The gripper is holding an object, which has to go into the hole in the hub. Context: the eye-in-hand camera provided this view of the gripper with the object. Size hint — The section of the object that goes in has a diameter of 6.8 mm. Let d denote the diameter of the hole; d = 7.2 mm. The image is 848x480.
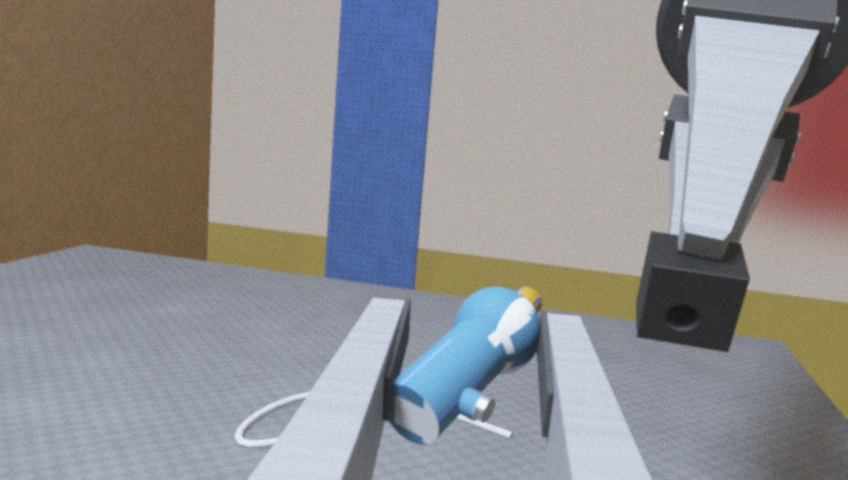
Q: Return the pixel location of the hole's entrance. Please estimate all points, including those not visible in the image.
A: (682, 317)
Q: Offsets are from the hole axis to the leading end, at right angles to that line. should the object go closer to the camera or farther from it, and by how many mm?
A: farther from the camera, 4.1 mm
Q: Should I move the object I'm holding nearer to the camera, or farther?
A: I should move it farther.
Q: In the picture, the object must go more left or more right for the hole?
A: More right
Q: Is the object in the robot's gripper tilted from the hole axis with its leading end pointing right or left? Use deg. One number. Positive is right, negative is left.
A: 22
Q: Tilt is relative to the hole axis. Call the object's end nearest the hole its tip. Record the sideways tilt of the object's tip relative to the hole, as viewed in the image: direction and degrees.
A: Right, 22°
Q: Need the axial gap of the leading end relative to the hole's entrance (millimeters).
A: 3.9 mm
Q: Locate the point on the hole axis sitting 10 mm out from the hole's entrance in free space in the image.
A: (684, 344)
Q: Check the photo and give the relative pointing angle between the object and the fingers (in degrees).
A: 30 degrees
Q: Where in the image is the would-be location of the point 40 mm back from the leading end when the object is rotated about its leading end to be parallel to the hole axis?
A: (502, 419)
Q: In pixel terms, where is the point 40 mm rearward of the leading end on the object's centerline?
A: (426, 398)
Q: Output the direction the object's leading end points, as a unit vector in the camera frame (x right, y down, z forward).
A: [0.58, -0.41, 0.71]
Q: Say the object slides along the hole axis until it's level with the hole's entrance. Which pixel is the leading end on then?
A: (531, 290)
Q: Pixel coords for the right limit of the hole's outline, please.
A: (699, 319)
